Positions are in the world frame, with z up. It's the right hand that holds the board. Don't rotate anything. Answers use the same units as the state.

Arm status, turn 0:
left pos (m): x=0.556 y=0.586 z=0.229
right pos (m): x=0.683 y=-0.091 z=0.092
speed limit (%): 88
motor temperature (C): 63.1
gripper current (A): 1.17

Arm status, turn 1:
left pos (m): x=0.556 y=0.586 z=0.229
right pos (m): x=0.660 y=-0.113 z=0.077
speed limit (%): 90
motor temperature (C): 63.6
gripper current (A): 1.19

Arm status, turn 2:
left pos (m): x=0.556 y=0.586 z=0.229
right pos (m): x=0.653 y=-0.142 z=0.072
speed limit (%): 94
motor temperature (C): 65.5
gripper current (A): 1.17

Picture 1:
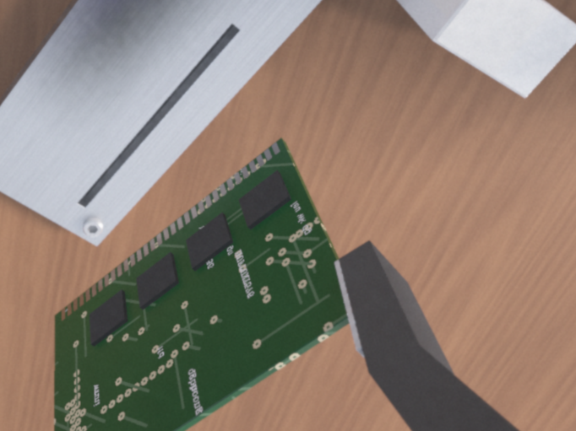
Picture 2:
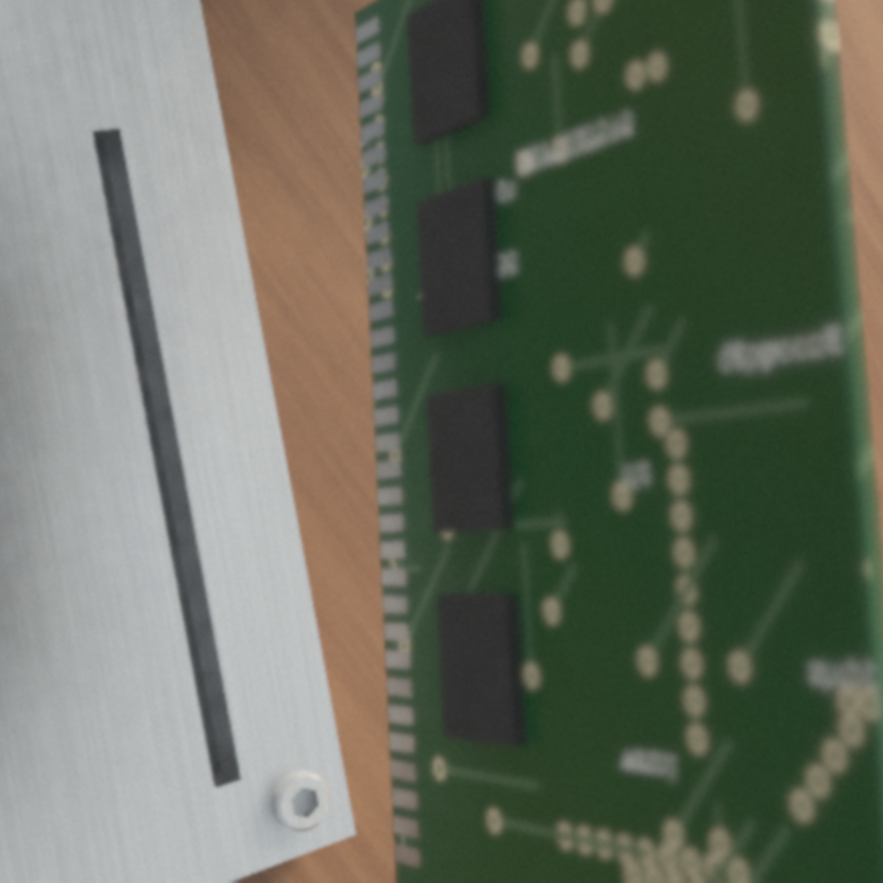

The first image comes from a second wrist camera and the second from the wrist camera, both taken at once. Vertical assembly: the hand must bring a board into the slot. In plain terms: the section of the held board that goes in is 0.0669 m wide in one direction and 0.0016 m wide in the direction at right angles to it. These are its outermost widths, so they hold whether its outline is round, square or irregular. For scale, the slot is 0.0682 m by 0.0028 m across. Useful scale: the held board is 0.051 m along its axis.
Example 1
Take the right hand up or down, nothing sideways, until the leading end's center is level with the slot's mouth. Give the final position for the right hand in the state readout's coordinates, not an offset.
x=0.653 y=-0.142 z=0.021
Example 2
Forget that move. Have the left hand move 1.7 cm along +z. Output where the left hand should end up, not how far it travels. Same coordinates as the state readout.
x=0.556 y=0.586 z=0.246
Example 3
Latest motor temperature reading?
65.5 C
